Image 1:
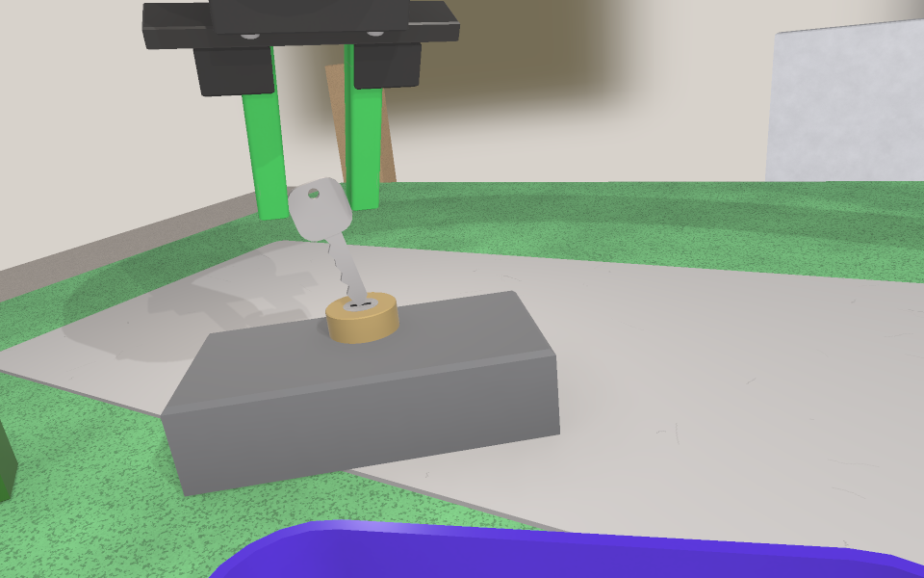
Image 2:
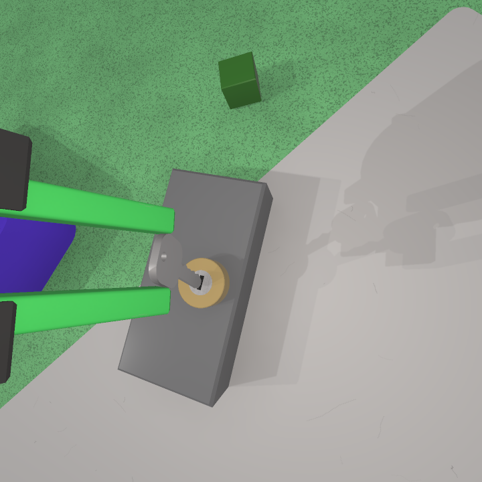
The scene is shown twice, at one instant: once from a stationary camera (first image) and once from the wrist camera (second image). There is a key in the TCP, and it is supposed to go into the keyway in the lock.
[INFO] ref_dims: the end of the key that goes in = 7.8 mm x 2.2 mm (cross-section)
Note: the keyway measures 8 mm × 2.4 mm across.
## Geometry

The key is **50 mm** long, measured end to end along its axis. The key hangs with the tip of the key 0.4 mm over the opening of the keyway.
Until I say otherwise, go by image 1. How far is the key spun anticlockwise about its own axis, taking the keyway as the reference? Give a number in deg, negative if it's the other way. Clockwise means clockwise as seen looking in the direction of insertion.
11.2

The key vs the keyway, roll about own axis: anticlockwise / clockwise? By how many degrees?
11.2° anticlockwise

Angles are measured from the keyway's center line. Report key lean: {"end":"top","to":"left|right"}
{"end":"top","to":"left"}

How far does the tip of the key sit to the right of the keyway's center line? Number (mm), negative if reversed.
0.0
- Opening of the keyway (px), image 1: (360, 304)
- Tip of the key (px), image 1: (360, 304)
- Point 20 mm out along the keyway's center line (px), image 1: (352, 255)
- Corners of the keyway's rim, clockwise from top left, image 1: (350, 304), (371, 302), (371, 304), (350, 307)
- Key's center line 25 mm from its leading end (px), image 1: (335, 246)
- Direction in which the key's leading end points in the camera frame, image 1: [0.31, 0.87, 0.37]
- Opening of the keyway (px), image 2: (200, 282)
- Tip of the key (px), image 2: (199, 282)
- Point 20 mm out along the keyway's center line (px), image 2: (184, 282)
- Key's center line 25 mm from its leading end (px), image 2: (181, 270)
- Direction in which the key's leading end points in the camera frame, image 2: [0.20, 0.36, 0.91]
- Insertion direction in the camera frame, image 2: [0.24, 0.15, 0.96]
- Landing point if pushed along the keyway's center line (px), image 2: (199, 282)
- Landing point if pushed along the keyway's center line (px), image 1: (360, 305)

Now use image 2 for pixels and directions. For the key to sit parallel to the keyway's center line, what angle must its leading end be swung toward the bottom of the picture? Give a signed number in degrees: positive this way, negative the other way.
-12.6

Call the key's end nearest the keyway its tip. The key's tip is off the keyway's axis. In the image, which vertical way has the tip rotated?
Down
